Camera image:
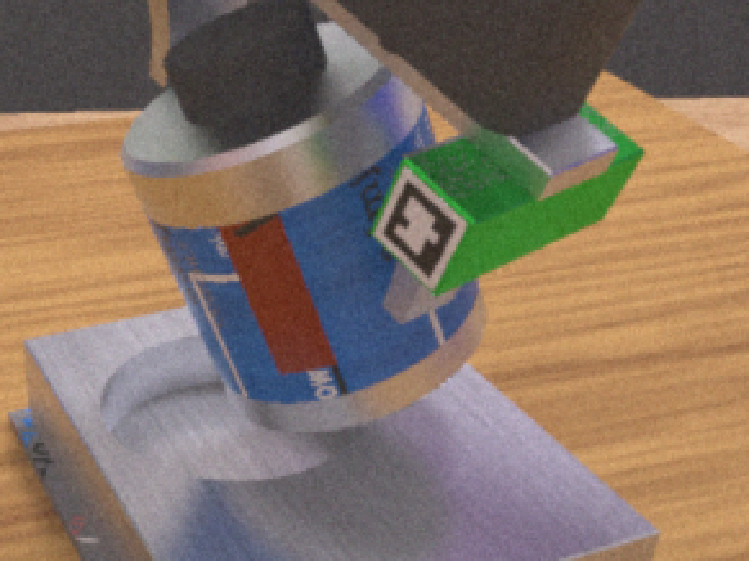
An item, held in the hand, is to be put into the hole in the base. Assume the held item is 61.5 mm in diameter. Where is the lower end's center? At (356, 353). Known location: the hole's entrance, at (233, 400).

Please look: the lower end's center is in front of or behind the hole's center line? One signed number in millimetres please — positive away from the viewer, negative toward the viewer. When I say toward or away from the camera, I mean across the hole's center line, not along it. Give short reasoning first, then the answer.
Lower end at (356, 353), hole at (233, 400)
Gap along the axis ≈ 16.5 mm
Pushed straight in, it lands at (351, 412)
Its miss has a component of 6.0 px toward the viewer
Scale that way ≈ 2.32 px/mm
Offset = 6.0 / 2.32 = 2.6 mm
Answer: -2.6
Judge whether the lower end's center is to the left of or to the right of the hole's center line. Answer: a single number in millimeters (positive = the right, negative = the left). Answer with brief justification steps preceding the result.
Lower end at (356, 353), hole at (233, 400)
Gap along the axis ≈ 16.5 mm
Pushed straight in, it lands at (351, 412)
Its miss has a component of 118.4 px to the right
Scale that way ≈ 4.19 px/mm
Offset = 118.4 / 4.19 = 28.3 mm
Answer: 28.3
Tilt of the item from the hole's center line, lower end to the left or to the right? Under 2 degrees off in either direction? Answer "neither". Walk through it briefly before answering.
Lower end at (356, 353)
50 mm back along its center line: (283, 161)
If it were straight, that would be at (375, 146)
The difference has a component of 91.1 px to the left
At about 4.85 px/mm, that's 91.1 / 4.85 = 18.8 mm
Its rear end leans asin(18.8 / 50) = 22° that way, so its lower end points to the right
Answer: right
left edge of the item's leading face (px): (240, 385)
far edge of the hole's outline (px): (241, 333)
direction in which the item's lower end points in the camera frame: [0.38, 0.76, 0.53]
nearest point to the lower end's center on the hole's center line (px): (234, 341)
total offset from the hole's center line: 28.4 mm
